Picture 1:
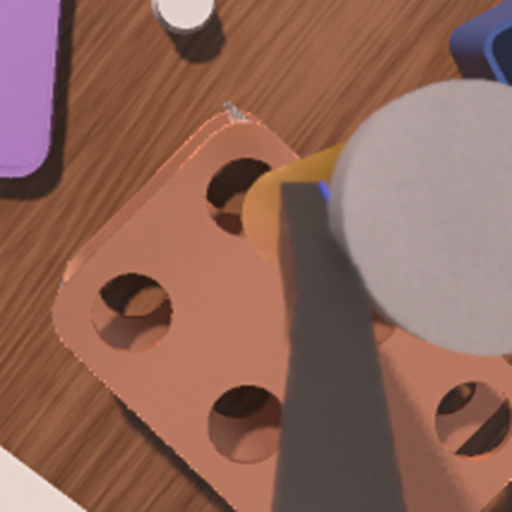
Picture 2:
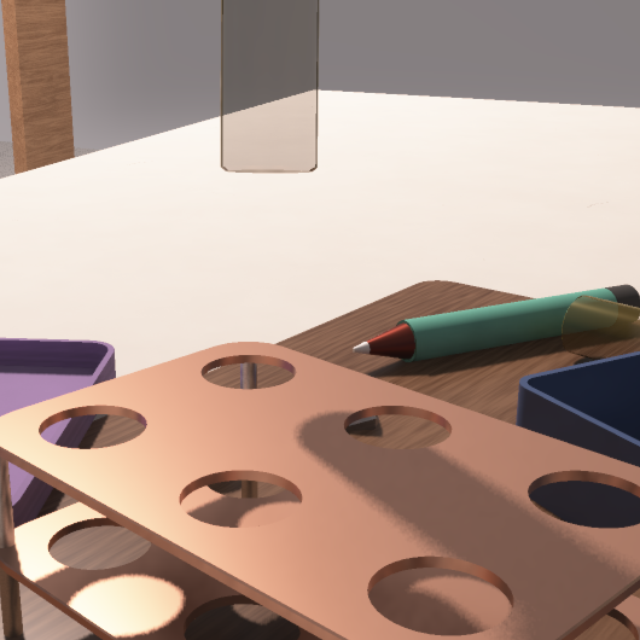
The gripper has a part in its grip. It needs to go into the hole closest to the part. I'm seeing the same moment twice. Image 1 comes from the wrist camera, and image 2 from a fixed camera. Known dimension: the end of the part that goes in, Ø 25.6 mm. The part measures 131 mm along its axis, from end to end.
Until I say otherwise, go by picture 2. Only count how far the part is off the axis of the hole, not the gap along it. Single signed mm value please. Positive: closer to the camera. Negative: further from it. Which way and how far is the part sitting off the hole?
-6
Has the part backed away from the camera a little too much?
Yes
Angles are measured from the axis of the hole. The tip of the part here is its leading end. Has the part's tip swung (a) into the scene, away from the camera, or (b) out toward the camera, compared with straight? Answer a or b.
b
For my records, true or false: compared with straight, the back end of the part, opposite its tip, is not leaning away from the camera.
False
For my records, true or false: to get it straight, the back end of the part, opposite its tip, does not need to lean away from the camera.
True
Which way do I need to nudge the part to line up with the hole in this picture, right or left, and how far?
Left, 6 mm
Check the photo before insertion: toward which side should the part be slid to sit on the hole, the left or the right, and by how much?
The left, 6 mm
